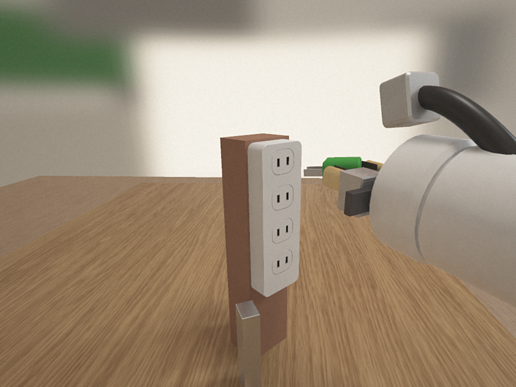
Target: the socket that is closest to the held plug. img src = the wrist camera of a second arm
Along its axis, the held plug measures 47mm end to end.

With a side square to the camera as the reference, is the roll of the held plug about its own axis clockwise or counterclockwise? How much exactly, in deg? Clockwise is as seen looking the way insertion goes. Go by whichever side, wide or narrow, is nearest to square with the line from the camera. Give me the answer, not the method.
counterclockwise, 12°
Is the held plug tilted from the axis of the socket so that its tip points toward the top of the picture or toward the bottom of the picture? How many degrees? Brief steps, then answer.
Tip at (305, 171)
10 mm back along its center line: (316, 171)
If it were straight, that would be at (314, 173)
The difference has a component of 2.2 px toward the top of the picture
At about 1.14 px/mm, that's 2.2 / 1.14 = 1.9 mm
Its back end leans asin(1.9 / 10) = 11° that way, so its tip points toward the bottom of the picture
=> down, 11°
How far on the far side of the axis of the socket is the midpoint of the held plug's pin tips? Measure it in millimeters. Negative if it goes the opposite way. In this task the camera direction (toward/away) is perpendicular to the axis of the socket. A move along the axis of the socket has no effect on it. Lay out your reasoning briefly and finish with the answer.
Tip at (305, 171), socket at (283, 161)
Gap along the axis ≈ 28.6 mm
Pushed straight in, it lands at (282, 166)
Its miss has a component of 0.6 px to the far side
Scale that way ≈ 0.72 px/mm
Offset = 0.6 / 0.72 = 0.8 mm
=> 0.8
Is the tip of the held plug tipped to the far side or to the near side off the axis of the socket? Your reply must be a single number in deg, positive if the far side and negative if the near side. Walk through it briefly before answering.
If it were straight, the held plug would be seen about 51° from end-on
It's seen about 77° from end-on
Its back end leans 77 - 51 = 26° to the far side, so its tip points to the near side
=> -26
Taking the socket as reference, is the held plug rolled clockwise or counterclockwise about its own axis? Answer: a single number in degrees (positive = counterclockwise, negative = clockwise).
1
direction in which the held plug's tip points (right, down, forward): [-0.92, -0.02, 0.38]
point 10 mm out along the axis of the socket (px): (290, 163)
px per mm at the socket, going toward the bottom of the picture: 1.0
